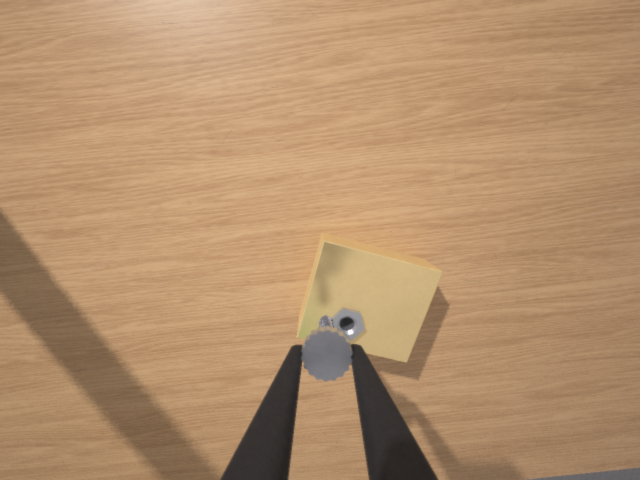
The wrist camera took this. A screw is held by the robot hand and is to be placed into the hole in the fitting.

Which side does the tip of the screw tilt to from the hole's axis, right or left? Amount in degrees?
0°

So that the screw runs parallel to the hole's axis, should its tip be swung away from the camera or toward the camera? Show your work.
If it were straight, the screw would be seen about 29° from end-on
It's seen about 15° from end-on
Its back end leans 29 - 15 = 14° toward the camera, so its tip points away from the camera
Answer: Toward

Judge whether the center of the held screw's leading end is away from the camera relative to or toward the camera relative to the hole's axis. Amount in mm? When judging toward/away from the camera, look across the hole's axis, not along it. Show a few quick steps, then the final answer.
Tip at (326, 322), hole at (347, 325)
Gap along the axis ≈ 13.3 mm
Pushed straight in, it lands at (325, 313)
Its miss has a component of 15.7 px toward the camera
Scale that way ≈ 1.22 px/mm
Offset = 15.7 / 1.22 = 12.9 mm
Answer: Toward, 12.9 mm

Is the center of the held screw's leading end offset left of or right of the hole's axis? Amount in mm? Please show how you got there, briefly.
Tip at (326, 322), hole at (347, 325)
Gap along the axis ≈ 13.3 mm
Pushed straight in, it lands at (325, 313)
Its miss has a component of 19.6 px left
Scale that way ≈ 1.34 px/mm
Offset = 19.6 / 1.34 = 14.6 mm
Answer: Left, 14.6 mm

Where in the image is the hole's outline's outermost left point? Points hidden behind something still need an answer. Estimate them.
(339, 326)

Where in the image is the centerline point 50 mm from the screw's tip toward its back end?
(326, 350)

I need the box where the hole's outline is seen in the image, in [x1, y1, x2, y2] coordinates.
[339, 318, 354, 332]

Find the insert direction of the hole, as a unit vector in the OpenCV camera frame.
[-0.02, -0.23, 0.97]

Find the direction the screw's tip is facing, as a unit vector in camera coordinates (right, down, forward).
[0.02, 0.01, 1.00]

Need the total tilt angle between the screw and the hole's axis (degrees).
14°
